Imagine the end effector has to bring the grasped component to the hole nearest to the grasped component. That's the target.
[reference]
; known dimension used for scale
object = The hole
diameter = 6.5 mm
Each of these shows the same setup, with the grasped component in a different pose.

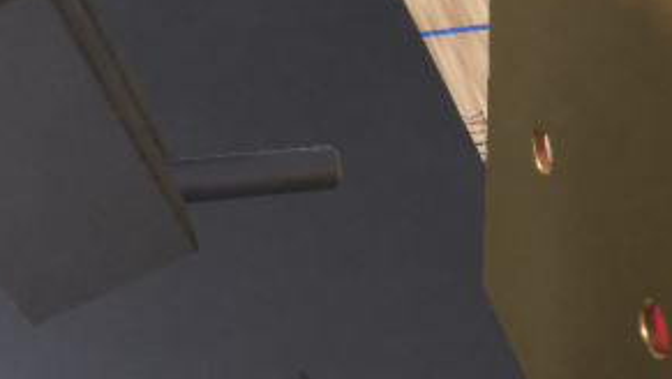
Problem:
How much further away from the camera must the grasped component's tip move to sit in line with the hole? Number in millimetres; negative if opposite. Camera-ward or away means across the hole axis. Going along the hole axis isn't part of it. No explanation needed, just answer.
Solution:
3
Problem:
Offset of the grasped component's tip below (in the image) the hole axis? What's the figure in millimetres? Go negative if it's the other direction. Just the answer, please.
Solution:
-3
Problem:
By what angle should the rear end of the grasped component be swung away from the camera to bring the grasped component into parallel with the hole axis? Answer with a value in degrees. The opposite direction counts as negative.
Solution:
11
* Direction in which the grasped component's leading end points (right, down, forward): [0.93, -0.10, 0.34]

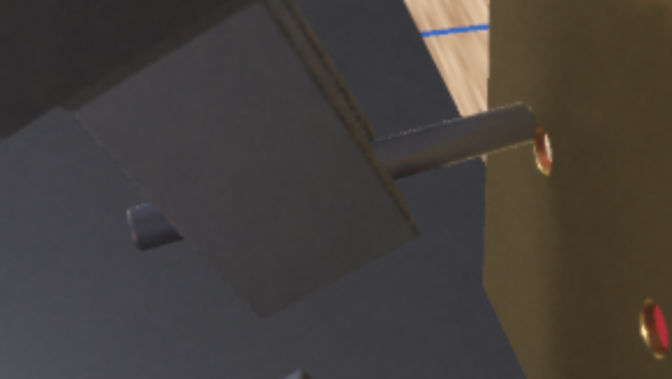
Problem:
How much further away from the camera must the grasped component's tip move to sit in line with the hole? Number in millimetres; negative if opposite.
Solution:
3
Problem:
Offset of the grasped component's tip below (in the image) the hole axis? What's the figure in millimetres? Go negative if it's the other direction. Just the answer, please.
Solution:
-4
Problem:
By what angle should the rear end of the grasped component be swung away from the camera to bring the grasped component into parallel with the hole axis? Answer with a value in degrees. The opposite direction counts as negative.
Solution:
2
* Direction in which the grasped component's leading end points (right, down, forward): [0.94, -0.27, 0.20]

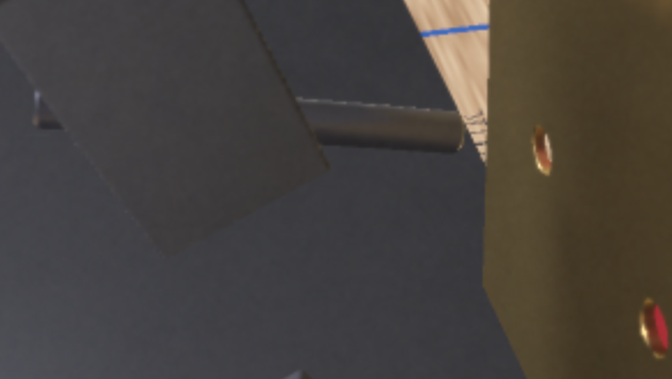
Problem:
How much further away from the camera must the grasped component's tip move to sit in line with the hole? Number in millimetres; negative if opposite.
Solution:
3
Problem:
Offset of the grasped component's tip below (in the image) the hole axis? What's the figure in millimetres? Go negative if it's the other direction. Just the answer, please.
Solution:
-4
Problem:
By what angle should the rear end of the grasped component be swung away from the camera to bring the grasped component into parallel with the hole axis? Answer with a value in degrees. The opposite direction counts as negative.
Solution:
9
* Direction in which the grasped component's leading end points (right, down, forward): [0.95, 0.04, 0.32]

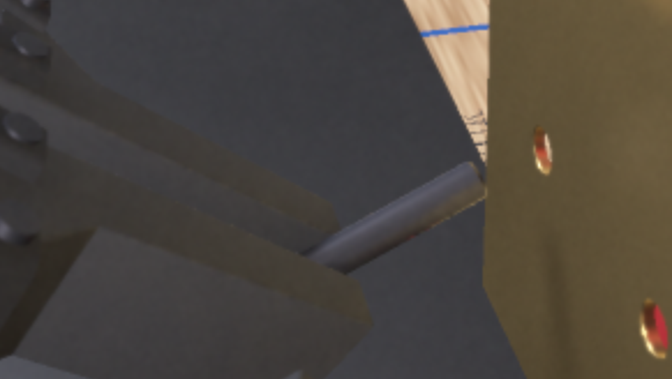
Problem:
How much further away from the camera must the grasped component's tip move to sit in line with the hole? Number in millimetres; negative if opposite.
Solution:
-2
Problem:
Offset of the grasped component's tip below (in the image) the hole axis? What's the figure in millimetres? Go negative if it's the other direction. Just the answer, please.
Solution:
2
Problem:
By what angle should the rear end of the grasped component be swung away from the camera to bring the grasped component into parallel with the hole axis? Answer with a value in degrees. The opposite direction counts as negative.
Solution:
-6
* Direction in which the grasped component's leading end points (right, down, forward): [0.87, -0.48, 0.05]

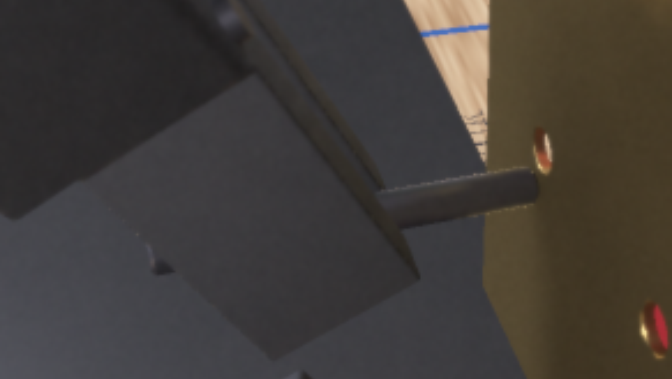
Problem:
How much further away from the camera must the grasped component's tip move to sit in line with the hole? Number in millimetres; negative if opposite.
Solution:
-4
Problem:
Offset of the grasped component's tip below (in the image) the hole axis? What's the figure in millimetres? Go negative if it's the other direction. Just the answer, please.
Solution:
5
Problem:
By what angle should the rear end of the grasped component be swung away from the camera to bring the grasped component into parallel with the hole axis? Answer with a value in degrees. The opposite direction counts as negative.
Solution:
6
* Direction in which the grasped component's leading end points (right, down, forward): [0.95, -0.18, 0.27]

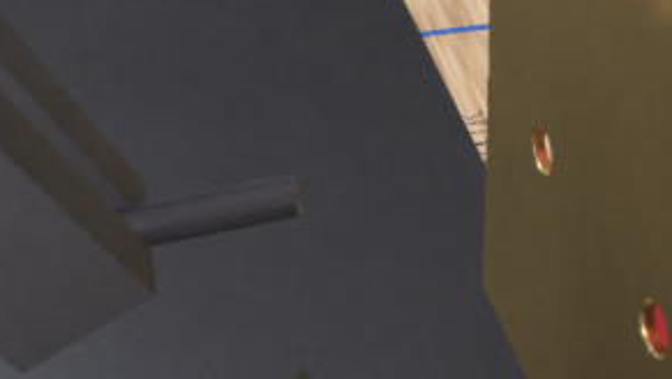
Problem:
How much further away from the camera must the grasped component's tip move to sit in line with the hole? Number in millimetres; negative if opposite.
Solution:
0
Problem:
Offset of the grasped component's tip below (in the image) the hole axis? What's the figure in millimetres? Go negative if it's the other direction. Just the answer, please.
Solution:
0
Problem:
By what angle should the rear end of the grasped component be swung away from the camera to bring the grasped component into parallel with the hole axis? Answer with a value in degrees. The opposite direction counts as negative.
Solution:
0
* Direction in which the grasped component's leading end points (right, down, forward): [0.97, -0.20, 0.16]

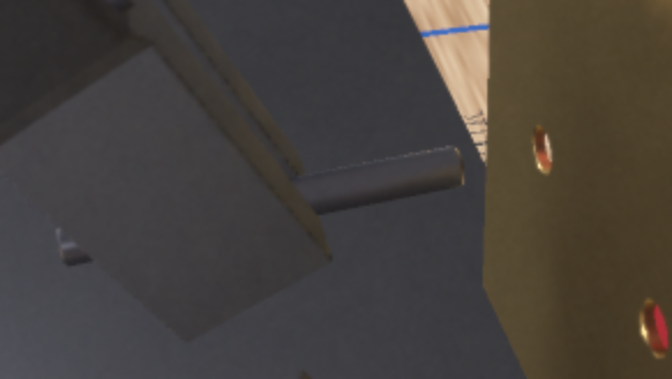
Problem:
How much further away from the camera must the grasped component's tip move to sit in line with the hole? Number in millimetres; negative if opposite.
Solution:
0
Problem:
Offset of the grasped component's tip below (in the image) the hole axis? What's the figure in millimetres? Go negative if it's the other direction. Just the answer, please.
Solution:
0
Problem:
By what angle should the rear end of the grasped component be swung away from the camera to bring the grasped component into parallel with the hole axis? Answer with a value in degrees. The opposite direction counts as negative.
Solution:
0
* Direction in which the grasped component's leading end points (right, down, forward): [0.97, -0.20, 0.16]

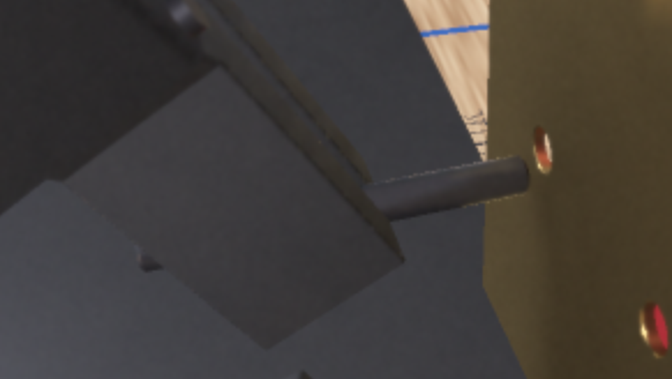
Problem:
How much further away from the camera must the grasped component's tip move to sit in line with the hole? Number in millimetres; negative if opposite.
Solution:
-2
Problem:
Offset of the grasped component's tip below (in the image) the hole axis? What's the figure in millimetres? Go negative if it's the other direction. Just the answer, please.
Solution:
3
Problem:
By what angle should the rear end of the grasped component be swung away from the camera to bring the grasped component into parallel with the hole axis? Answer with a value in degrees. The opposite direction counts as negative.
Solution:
0
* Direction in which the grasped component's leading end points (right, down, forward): [0.97, -0.20, 0.16]
